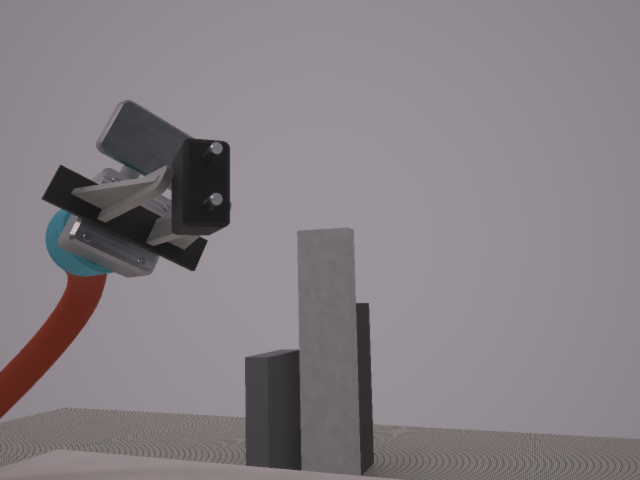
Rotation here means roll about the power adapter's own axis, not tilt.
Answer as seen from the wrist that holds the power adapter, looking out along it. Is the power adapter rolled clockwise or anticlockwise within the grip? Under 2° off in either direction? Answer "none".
Clockwise
